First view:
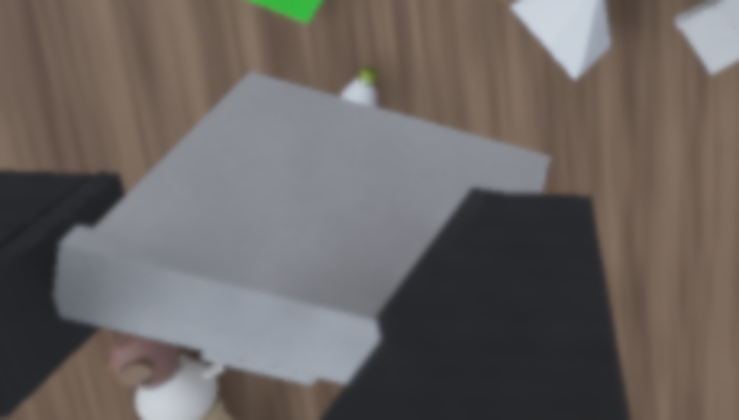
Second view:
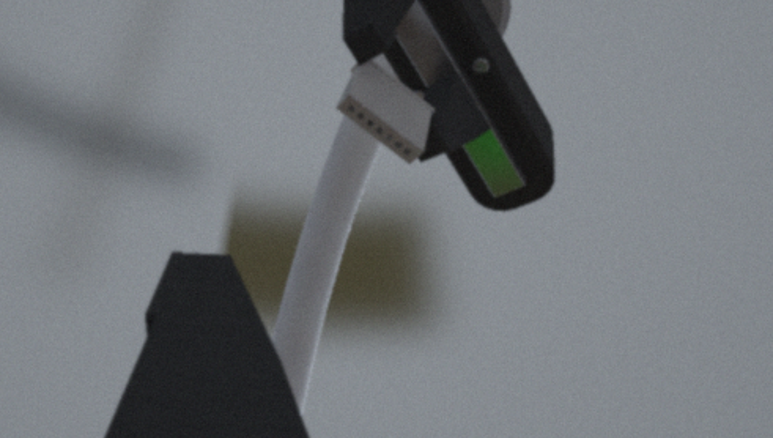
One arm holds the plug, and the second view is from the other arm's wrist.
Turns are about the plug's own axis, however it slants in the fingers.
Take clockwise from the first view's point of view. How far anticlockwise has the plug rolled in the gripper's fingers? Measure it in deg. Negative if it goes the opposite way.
-19
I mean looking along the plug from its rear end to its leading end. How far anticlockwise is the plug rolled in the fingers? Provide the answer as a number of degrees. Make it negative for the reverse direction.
-19
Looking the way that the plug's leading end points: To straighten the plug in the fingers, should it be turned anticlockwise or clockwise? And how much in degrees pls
anticlockwise, 19°
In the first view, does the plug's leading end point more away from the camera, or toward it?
away
